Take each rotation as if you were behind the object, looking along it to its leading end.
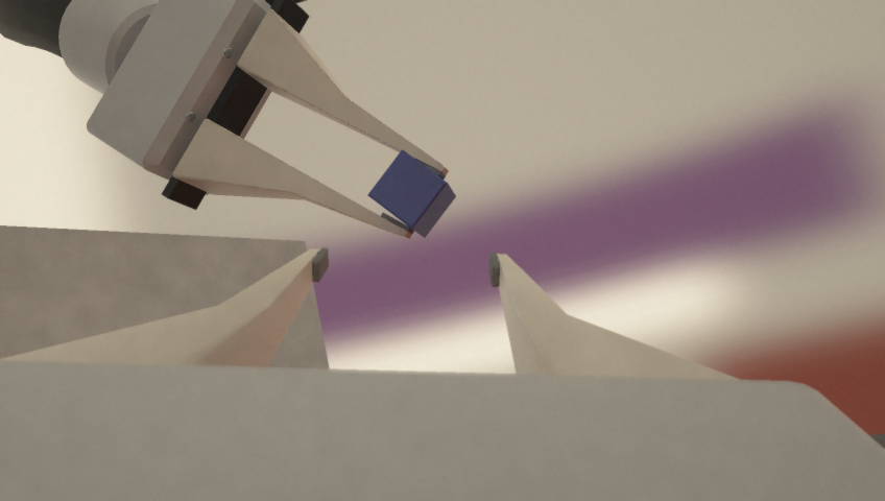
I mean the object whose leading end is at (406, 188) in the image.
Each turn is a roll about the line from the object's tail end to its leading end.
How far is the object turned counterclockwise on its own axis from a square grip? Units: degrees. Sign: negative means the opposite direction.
7
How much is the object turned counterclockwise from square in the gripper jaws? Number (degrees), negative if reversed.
7
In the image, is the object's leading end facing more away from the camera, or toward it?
Toward
